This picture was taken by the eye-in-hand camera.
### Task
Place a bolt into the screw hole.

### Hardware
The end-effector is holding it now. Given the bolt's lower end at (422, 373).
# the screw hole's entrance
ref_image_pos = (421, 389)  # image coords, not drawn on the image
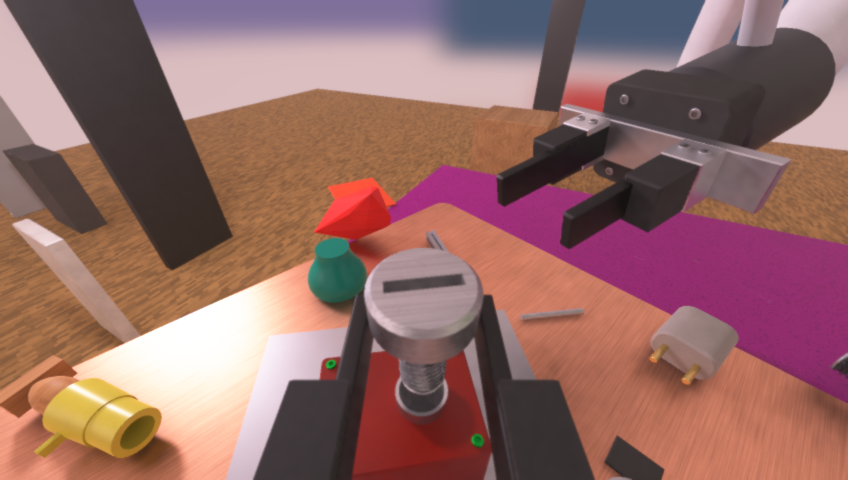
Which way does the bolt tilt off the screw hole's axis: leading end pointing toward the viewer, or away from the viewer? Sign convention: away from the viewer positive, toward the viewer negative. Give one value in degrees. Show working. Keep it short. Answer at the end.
If it were straight, the bolt would be seen about 32° from end-on
It's seen about 27° from end-on
Its top leans 32 - 27 = 5° toward the viewer, so its leading end points away from the viewer
Answer: 5
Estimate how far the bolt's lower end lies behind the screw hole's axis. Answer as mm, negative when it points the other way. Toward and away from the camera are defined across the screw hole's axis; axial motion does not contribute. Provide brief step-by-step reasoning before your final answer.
Leading end at (422, 373), screw hole at (421, 389)
Gap along the axis ≈ 13.1 mm
Pushed straight in, it lands at (422, 389)
Its miss has a component of 0.1 px toward the viewer
Scale that way ≈ 2.09 px/mm
Offset = 0.1 / 2.09 = 0.0 mm
Answer: 0.0
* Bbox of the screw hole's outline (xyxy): [398, 368, 444, 412]
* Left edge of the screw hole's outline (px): (398, 389)
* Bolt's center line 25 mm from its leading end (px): (423, 341)
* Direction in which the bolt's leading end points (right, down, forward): [-0.01, 0.76, 0.65]
